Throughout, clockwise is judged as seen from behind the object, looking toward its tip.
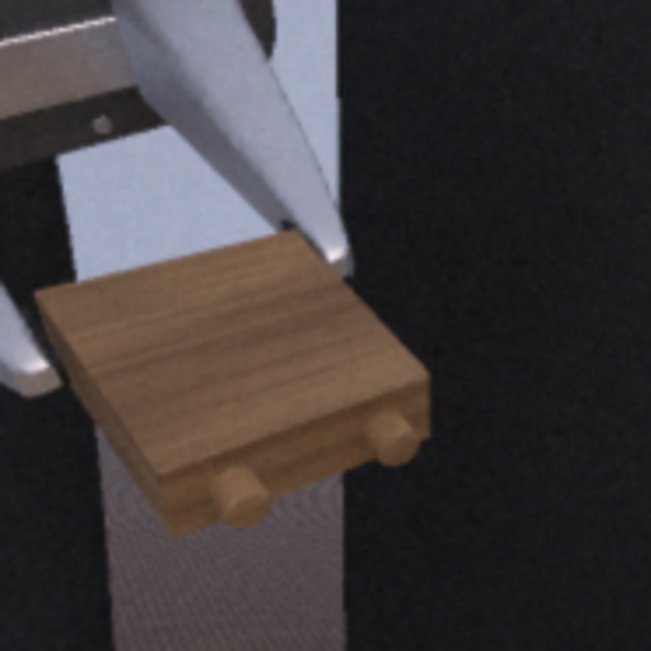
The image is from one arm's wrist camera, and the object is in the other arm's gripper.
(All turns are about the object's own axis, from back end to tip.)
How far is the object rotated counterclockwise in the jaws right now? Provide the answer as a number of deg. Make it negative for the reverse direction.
7.0
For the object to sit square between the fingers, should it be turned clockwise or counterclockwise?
Clockwise
